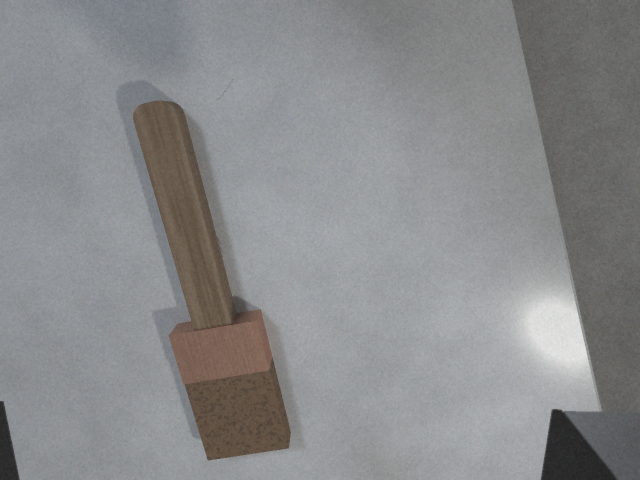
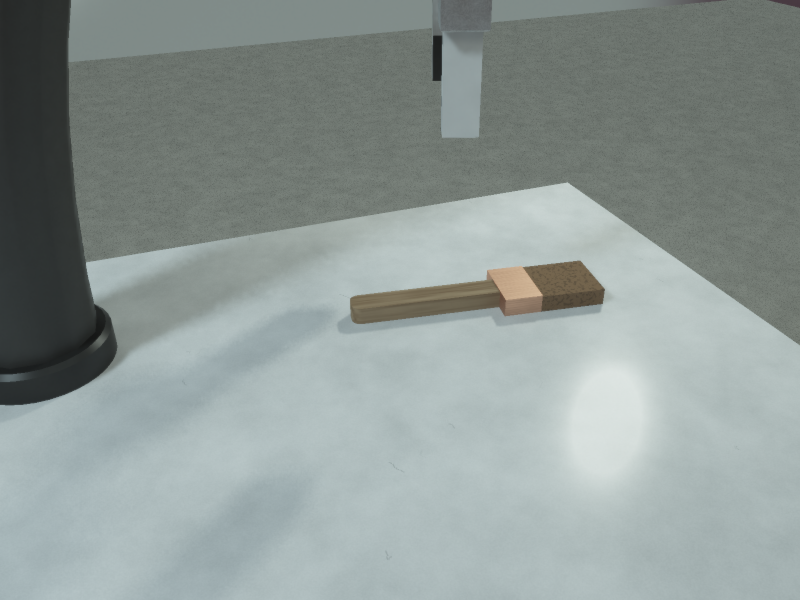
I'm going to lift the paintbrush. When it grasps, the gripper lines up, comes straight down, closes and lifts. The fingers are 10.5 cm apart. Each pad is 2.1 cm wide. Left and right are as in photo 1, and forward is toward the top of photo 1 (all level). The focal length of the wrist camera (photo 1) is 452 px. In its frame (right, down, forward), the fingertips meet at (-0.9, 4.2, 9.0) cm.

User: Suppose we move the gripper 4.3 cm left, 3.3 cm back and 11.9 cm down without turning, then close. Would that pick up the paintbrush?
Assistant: Yes

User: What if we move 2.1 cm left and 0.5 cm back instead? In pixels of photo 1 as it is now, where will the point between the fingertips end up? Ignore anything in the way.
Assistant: (170, 469)

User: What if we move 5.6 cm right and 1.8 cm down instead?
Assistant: (522, 400)
